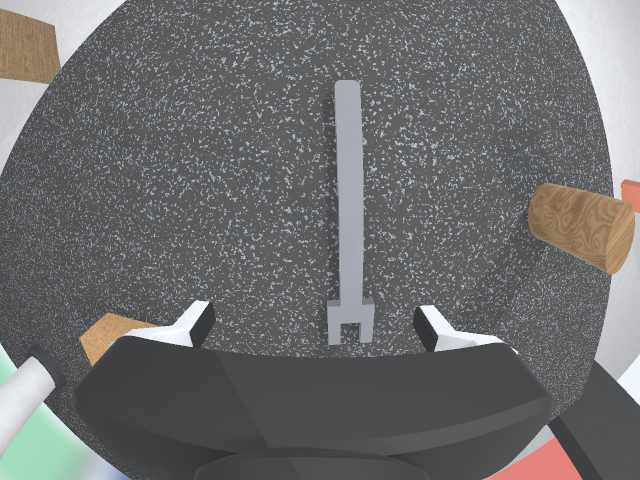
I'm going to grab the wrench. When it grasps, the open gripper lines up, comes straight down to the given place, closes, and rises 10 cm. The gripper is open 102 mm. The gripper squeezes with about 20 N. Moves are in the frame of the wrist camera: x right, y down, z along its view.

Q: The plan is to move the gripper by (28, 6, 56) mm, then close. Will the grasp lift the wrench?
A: Yes

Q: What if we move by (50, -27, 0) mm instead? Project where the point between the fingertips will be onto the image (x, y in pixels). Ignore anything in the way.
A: (414, 260)

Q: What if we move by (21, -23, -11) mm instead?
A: (360, 273)
